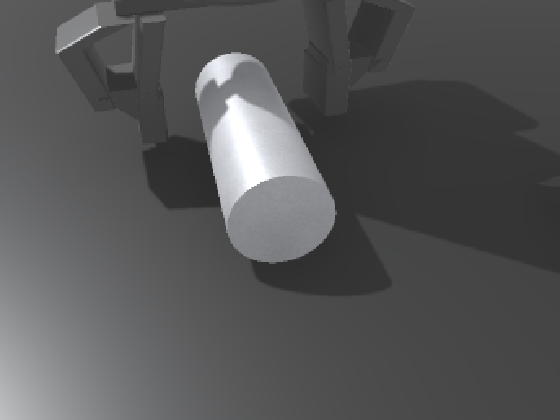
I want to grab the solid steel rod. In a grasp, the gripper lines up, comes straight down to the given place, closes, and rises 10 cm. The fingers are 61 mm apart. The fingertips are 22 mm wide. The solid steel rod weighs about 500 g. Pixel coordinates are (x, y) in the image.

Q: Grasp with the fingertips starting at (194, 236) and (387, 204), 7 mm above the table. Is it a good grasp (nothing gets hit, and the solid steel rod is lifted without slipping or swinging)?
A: Yes
